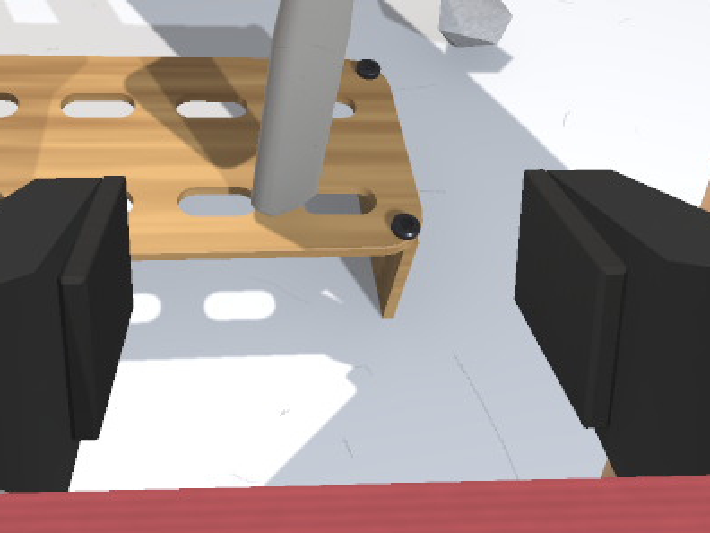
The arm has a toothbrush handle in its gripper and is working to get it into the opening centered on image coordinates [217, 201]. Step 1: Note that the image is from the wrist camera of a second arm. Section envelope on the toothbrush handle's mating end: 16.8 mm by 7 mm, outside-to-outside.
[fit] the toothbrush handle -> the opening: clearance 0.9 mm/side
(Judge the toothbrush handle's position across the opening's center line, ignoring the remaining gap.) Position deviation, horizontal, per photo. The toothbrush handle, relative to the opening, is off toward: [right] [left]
Right
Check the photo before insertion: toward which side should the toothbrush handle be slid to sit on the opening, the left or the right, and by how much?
The left, 15.2 mm
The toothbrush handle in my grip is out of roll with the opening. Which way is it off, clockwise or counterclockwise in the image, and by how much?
Counterclockwise, by 24°.
